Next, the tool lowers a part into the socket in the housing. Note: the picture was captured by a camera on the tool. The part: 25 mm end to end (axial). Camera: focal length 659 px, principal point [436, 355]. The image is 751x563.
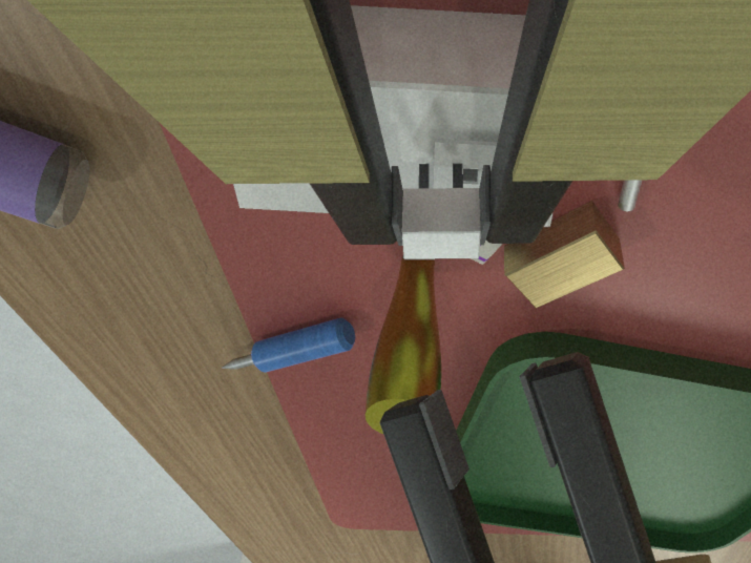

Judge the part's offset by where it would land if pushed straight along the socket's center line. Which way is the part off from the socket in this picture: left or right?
left
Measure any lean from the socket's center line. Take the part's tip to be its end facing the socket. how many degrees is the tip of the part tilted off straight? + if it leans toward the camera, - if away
+7°
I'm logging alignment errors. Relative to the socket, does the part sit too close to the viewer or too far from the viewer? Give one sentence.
It sits too close to the viewer.
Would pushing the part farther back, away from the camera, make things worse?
No
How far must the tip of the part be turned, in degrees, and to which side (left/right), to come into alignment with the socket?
3 degrees, right
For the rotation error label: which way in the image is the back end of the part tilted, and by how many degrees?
Right, 3°
